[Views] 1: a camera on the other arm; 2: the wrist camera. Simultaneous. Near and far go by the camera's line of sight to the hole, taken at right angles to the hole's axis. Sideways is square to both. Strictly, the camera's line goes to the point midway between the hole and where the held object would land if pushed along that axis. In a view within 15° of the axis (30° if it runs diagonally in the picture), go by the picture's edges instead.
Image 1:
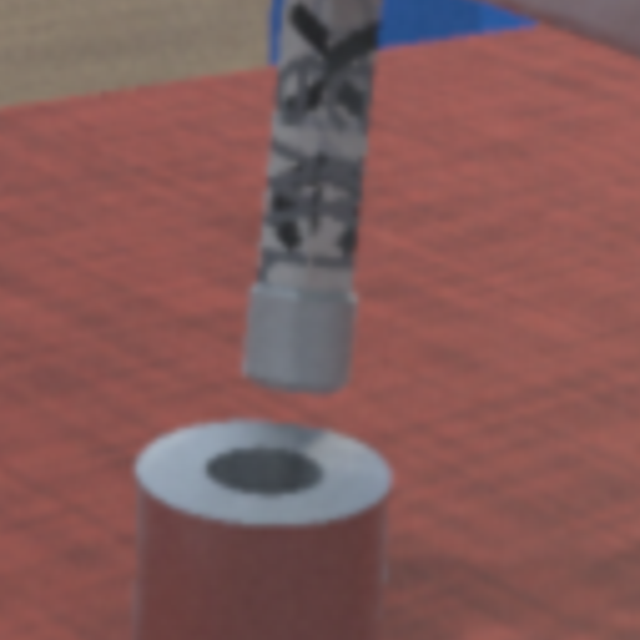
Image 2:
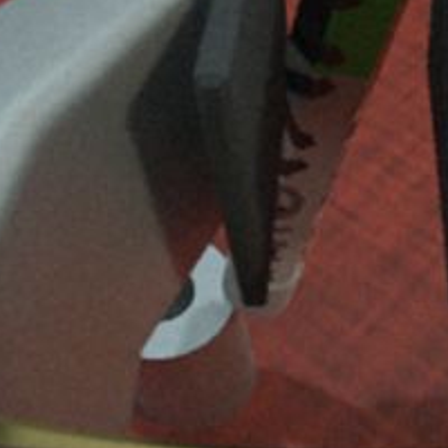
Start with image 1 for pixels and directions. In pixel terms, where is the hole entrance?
[264, 470]
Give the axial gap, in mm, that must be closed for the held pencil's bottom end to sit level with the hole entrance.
2.2 mm
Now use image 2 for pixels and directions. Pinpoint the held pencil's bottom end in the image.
[255, 290]
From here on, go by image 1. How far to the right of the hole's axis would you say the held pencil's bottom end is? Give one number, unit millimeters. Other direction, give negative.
+2.3
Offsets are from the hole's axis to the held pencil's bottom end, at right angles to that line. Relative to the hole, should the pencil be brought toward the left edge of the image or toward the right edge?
It should be brought toward the left edge.
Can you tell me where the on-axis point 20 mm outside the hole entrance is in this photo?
[274, 249]
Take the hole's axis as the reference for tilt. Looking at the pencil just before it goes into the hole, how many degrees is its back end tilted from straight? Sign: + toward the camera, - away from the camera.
-15.3°
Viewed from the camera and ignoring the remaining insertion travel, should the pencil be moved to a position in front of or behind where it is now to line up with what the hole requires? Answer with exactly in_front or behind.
in_front
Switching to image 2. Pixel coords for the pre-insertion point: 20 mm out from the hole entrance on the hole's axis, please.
[128, 206]
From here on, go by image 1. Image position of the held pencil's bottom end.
[295, 387]
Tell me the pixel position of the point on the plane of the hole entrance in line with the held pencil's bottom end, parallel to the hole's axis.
[294, 410]
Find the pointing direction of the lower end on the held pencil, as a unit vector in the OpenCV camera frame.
[-0.12, 0.98, 0.17]
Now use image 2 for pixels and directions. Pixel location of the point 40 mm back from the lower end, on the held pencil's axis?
[324, 87]
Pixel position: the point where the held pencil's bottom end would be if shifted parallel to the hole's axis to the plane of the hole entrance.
[257, 298]
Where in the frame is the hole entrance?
[160, 292]
